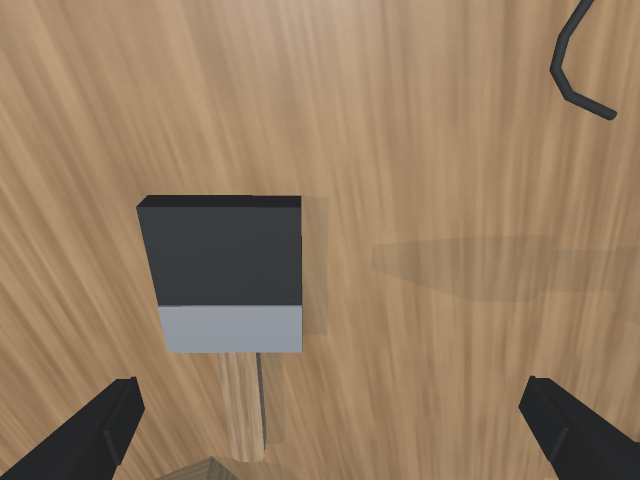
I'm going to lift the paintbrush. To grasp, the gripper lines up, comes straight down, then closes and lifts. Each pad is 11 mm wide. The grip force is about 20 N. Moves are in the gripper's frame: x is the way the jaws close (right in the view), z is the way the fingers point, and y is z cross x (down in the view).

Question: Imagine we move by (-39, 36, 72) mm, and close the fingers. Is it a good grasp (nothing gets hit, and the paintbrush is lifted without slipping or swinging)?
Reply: Yes.
